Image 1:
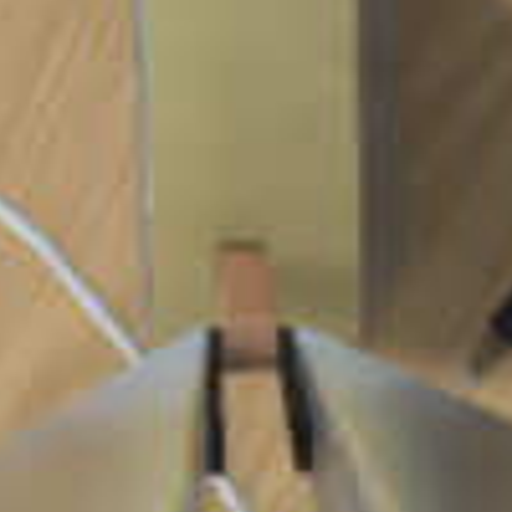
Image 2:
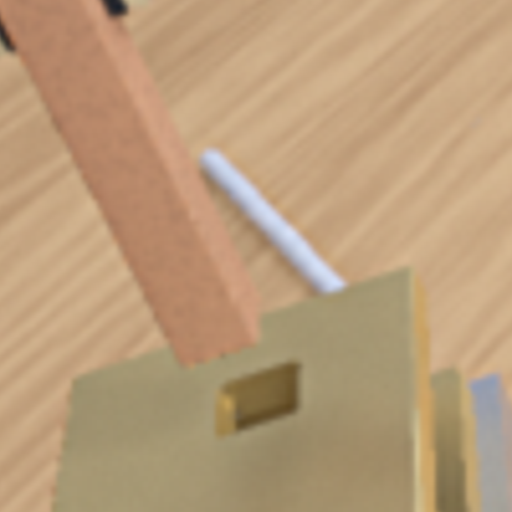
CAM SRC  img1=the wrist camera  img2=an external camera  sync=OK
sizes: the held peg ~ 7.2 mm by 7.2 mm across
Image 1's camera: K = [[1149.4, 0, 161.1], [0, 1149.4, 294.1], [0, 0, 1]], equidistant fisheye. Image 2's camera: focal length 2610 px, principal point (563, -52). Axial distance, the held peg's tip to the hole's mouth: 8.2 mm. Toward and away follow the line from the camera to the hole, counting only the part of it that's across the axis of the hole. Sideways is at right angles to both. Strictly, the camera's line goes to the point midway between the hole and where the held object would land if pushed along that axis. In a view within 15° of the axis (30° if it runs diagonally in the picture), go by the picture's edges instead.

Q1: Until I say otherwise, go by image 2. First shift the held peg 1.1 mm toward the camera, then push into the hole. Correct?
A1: Not yet. That move goes the wrong way. Move the held peg 1.1 mm away from the camera. Then push it straight in.
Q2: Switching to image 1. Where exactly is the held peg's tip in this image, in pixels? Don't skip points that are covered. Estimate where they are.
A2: (243, 271)
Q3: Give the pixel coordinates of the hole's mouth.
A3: (242, 266)
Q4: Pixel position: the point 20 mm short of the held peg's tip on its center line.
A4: (246, 305)
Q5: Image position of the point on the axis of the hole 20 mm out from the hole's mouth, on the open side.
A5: (246, 297)
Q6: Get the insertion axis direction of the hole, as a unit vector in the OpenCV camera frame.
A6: [0.04, -0.25, 0.97]
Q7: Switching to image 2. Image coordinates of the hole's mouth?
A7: (257, 398)
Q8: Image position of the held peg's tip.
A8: (222, 335)
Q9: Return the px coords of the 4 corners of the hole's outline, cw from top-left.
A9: (217, 385), (301, 357), (299, 412), (213, 440)
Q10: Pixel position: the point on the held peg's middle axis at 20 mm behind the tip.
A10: (130, 152)
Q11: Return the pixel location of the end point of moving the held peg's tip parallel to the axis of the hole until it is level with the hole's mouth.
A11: (258, 405)
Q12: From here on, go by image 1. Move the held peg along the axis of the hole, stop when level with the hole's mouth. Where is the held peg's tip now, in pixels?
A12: (242, 260)
